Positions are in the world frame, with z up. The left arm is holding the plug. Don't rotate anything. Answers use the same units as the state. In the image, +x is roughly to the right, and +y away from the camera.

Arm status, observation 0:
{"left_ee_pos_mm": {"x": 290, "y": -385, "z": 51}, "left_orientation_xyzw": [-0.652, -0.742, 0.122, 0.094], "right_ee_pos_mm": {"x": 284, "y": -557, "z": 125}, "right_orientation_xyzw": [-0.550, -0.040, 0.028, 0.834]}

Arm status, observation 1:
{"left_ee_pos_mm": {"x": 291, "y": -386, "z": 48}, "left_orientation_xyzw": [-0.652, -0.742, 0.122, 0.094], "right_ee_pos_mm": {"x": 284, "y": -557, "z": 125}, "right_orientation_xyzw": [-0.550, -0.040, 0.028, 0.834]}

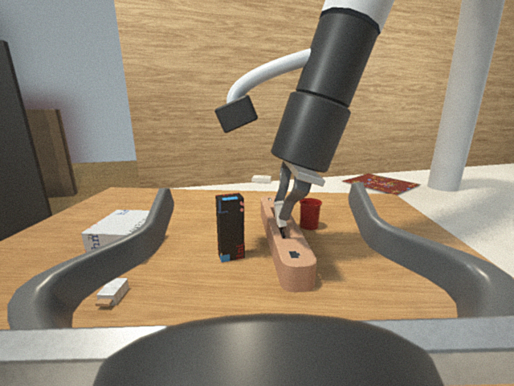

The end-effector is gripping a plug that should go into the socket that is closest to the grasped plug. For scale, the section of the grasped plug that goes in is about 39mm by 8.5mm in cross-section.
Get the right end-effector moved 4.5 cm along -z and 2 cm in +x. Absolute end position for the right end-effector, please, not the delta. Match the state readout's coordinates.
{"x": 304, "y": -557, "z": 80}
